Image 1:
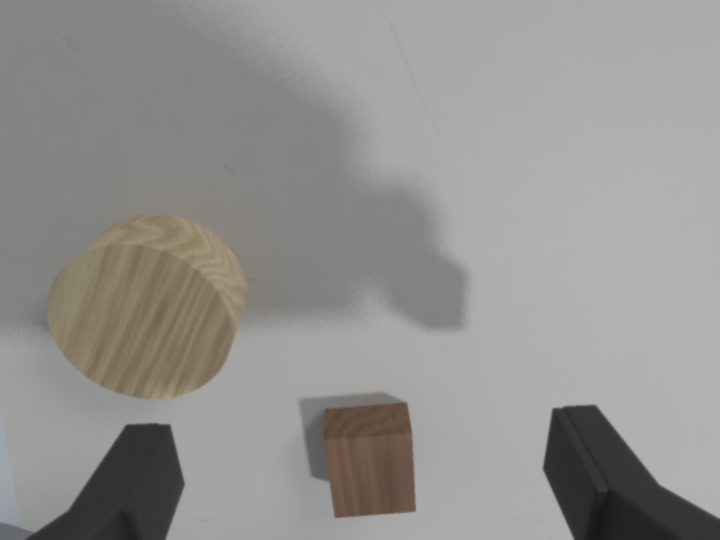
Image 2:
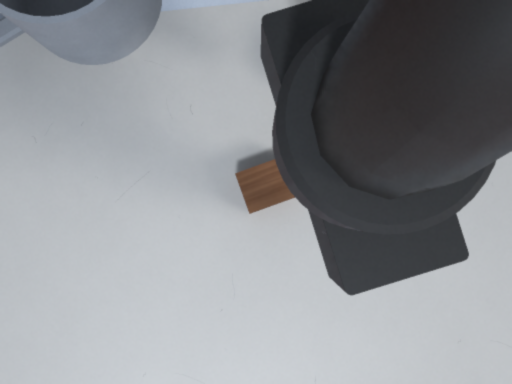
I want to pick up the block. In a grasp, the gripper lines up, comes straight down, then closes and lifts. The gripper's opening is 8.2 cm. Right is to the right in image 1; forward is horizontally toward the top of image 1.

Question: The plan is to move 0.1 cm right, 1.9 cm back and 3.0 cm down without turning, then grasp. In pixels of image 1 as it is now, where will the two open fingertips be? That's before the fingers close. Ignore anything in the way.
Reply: [224, 426] and [505, 414]

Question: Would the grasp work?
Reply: Yes

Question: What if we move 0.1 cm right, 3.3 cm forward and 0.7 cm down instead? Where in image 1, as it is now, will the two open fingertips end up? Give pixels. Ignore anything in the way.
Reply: [170, 307] and [566, 291]

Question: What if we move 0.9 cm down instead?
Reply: [189, 426] and [533, 411]

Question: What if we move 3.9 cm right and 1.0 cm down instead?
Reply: [352, 419] and [690, 405]
